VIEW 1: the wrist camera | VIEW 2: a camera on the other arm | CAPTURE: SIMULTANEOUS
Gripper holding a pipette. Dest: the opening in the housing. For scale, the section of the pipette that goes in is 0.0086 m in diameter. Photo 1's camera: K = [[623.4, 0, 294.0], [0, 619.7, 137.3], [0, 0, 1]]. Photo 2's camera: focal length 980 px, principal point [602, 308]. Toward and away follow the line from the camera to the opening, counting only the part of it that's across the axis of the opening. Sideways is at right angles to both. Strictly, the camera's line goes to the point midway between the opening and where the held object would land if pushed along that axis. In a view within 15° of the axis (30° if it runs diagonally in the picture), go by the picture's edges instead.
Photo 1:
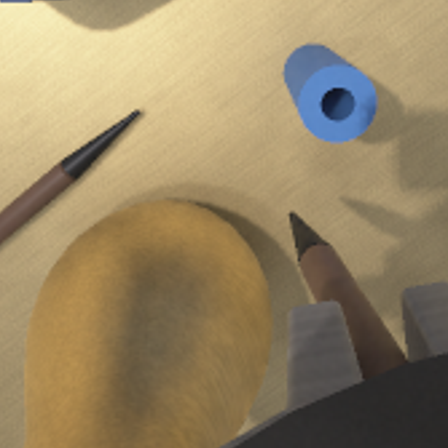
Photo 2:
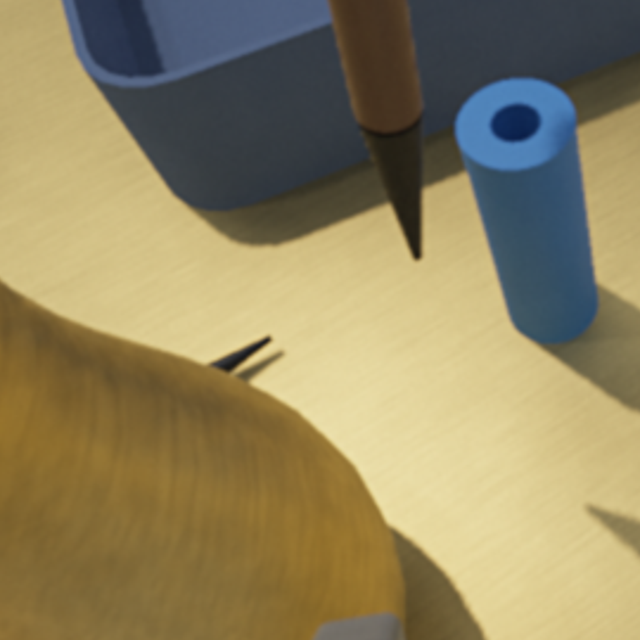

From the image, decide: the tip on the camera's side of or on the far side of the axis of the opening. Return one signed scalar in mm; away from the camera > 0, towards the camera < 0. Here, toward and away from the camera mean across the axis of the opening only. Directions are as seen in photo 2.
-23.6

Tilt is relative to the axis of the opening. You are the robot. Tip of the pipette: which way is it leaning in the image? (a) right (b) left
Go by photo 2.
b
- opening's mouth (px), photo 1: [338, 104]
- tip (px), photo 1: [291, 214]
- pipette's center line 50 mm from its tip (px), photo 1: [340, 299]
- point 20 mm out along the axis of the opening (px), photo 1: [351, 120]
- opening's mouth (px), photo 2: [515, 122]
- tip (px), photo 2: [417, 257]
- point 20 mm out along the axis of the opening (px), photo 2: [497, 34]
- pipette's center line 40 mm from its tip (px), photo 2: [379, 62]
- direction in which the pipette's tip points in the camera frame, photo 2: [-0.04, 0.54, 0.84]
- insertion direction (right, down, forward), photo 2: [0.06, 0.52, 0.85]
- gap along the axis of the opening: 2.1 mm
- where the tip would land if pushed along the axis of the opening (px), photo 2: [420, 264]
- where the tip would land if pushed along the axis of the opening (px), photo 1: [291, 211]
